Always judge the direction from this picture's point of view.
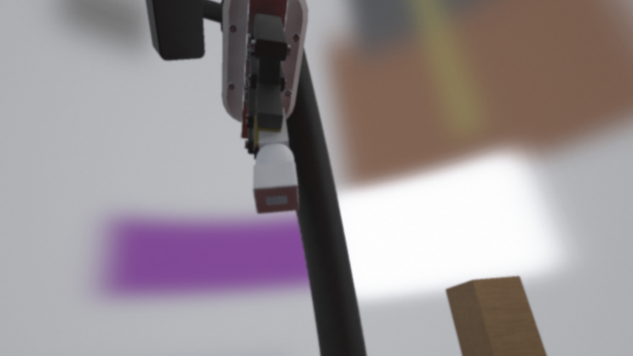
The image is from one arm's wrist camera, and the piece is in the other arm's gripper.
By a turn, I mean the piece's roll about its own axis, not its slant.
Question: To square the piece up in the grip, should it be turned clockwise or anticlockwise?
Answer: clockwise
